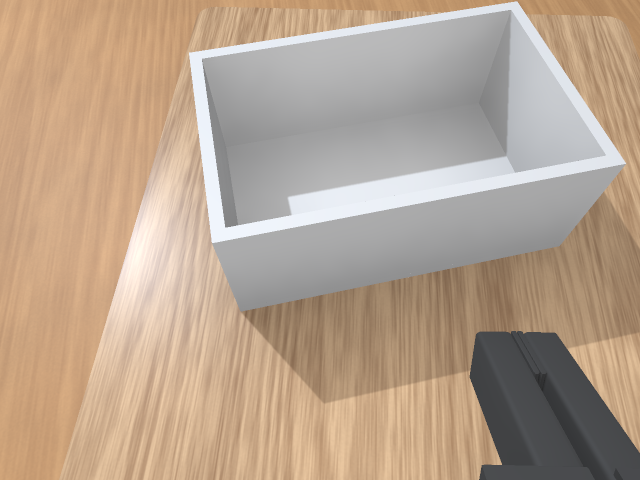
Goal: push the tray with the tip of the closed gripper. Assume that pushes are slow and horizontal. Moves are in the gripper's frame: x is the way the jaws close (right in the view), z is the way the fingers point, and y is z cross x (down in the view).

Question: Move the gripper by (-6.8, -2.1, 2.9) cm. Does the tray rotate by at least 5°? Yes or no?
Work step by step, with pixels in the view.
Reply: The push goes from (511, 355) to (277, 241).
In the view, it goes mostly left.
The center of mass is at (380, 163). Projected to the push's height, it's at (381, 152).
The push's line passes below the center of mass.
Pushing left, below the center of mass, turns it clockwise.
Answer: Yes

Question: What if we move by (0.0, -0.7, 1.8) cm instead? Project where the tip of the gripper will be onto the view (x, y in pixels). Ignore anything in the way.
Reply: (496, 301)

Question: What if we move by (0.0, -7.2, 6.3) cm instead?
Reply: (483, 63)
